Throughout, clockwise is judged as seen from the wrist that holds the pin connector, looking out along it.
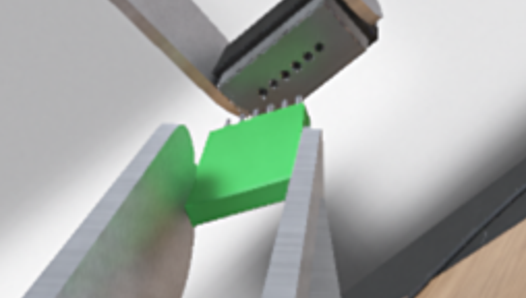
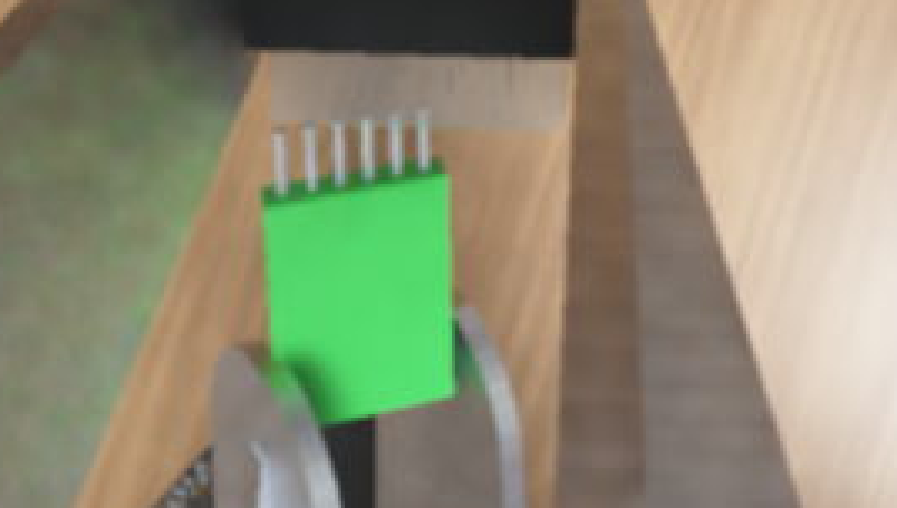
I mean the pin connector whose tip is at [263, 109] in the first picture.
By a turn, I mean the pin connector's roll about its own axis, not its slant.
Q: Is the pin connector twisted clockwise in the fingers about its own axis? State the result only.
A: no

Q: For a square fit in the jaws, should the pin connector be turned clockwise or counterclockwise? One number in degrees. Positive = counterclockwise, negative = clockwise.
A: -19.1

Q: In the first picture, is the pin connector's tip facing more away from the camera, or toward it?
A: away
